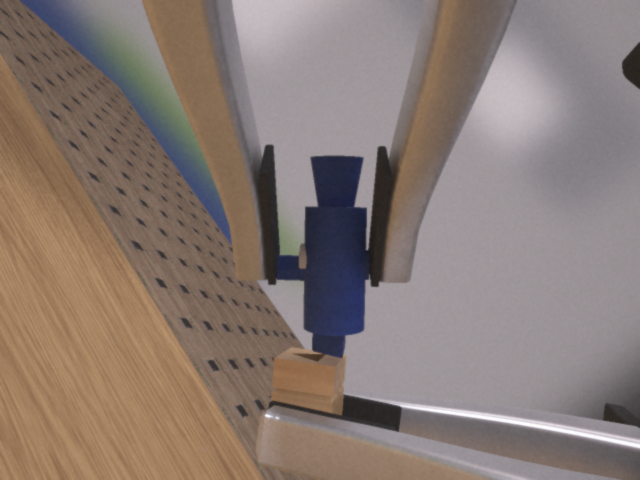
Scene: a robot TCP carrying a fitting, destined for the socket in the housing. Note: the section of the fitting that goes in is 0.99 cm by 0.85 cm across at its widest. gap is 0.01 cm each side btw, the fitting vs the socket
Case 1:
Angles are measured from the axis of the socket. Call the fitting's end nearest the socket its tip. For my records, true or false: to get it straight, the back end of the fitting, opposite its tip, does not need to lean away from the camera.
False
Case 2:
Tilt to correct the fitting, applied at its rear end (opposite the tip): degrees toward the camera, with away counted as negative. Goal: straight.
-5°
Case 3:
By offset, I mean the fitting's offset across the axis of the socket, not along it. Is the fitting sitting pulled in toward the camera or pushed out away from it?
Pulled in toward the camera, 5 mm.
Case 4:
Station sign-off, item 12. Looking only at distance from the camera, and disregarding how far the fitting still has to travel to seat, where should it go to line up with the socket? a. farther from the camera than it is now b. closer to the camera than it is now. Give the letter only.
a
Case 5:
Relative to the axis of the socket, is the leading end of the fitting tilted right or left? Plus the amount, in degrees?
3° right
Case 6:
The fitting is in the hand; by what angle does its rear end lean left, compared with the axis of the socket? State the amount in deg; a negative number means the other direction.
3
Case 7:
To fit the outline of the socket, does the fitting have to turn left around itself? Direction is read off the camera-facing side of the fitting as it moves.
Yes
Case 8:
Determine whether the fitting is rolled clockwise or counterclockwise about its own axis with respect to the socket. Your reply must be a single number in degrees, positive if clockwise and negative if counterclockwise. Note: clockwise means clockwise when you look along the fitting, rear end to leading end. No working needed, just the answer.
-8
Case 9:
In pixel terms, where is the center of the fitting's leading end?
(333, 352)
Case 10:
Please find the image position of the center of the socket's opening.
(311, 356)
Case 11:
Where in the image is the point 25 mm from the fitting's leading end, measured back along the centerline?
(335, 258)
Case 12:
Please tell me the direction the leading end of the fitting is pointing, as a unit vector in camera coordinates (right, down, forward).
[-0.02, 1.00, 0.07]
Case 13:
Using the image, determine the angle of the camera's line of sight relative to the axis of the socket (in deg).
77
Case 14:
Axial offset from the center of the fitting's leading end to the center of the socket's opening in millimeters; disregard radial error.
3 mm
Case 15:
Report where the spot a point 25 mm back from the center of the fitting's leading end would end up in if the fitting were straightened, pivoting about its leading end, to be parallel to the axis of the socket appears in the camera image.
(340, 258)
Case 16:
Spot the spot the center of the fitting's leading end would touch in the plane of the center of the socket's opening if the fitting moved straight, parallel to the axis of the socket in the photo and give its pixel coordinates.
(332, 362)
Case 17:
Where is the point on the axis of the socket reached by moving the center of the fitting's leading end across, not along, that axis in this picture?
(312, 347)
